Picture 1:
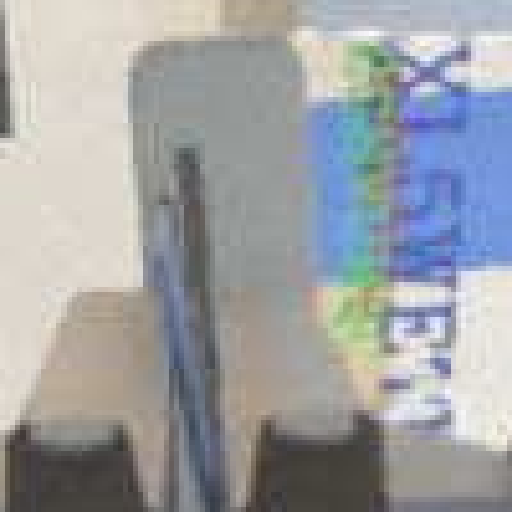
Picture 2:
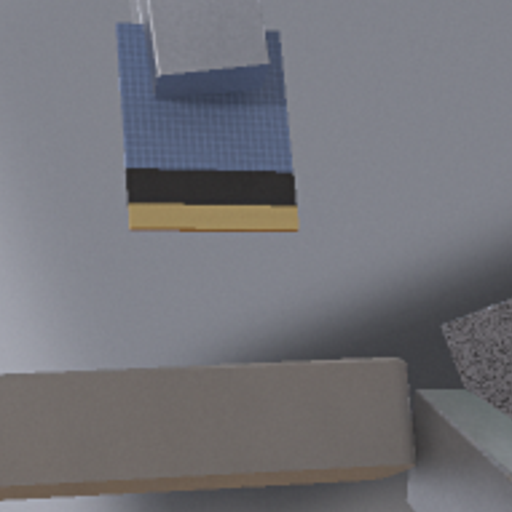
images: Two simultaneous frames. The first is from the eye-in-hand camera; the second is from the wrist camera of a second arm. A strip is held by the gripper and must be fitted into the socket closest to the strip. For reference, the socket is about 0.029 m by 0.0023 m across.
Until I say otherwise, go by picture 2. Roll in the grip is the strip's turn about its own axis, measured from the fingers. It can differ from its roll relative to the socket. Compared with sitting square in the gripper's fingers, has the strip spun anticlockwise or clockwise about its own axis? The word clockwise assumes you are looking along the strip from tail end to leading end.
anticlockwise
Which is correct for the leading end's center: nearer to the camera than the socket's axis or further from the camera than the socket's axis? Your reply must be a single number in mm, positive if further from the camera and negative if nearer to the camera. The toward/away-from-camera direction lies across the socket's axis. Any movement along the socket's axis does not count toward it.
0.3
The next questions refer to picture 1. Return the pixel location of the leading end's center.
[194, 341]
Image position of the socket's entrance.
[198, 288]
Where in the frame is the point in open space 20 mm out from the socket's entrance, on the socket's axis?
[198, 327]
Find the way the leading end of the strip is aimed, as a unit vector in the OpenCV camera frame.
[-0.03, -0.26, 0.97]
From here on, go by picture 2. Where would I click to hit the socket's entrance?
[230, 382]
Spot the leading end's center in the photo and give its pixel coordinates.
[215, 230]
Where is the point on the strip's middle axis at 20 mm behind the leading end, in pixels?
[205, 113]
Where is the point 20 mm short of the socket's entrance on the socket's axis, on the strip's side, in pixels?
[220, 259]
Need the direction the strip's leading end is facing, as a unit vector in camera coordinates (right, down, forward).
[0.07, 0.99, -0.14]
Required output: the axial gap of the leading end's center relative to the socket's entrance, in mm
25.1 mm
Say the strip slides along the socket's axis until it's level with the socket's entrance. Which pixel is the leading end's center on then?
[228, 382]
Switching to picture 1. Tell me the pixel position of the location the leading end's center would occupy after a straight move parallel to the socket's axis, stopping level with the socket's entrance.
[194, 290]
